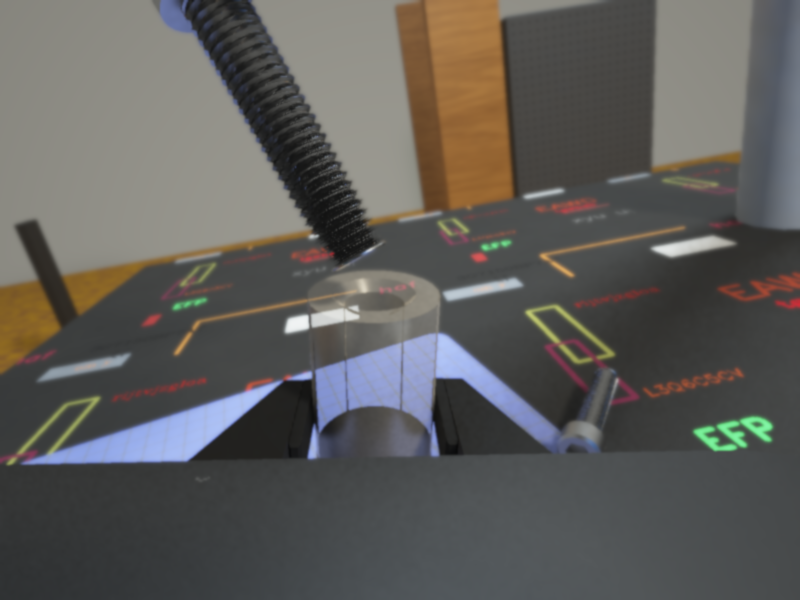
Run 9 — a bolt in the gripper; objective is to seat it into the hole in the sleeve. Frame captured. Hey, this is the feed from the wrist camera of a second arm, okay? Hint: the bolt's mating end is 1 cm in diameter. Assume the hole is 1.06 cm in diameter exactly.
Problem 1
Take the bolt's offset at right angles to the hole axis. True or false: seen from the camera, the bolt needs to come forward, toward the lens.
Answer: False
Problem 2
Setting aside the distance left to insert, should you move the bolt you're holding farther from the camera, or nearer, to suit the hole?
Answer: Farther
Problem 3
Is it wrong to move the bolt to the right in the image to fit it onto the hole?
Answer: No
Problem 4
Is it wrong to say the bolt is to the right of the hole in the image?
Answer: Yes
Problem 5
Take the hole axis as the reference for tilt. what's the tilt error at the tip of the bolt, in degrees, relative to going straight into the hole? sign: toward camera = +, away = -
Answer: +18°
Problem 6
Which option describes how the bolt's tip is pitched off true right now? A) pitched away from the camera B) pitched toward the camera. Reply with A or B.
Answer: B
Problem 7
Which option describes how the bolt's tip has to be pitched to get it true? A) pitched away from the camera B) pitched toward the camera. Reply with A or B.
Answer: A
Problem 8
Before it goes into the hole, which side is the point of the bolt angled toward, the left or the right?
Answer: It's angled toward the right.
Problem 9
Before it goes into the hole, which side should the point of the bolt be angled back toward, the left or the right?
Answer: It should be angled back toward the left.
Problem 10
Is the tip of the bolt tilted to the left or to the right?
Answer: The tip is tilted to the right.
